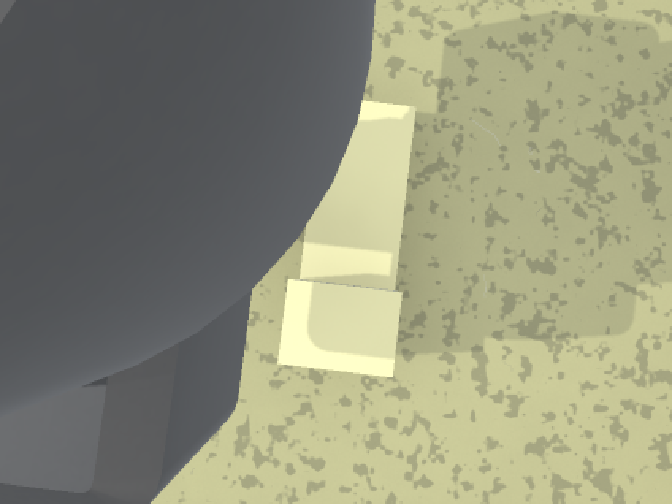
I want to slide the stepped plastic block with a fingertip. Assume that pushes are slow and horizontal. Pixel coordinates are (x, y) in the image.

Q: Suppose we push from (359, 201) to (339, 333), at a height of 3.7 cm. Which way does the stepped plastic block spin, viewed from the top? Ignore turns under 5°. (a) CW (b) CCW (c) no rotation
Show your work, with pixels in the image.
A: In the image, it goes mostly down.
The center of mass is at (349, 261).
The push's line passes through the center of mass.
Pushing down, through the center of mass, slides it with almost no turn.
Answer: c
